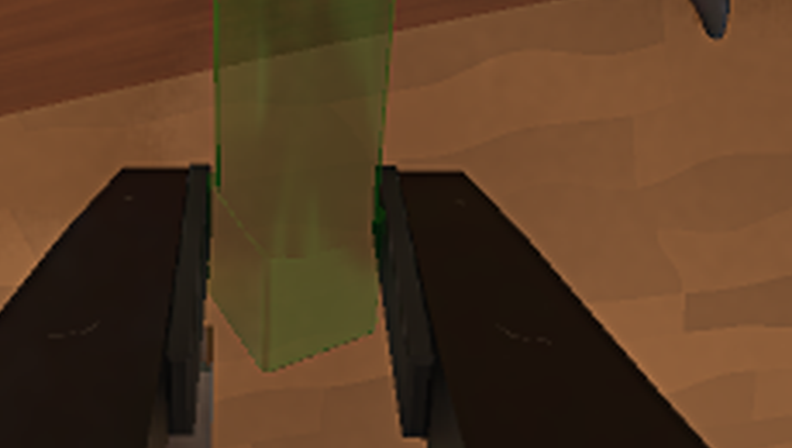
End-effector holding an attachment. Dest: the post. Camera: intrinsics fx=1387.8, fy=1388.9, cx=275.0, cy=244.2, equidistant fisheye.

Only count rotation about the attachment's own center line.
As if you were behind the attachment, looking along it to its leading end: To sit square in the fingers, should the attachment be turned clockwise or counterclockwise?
Clockwise
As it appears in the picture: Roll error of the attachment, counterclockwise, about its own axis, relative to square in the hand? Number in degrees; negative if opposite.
27.6
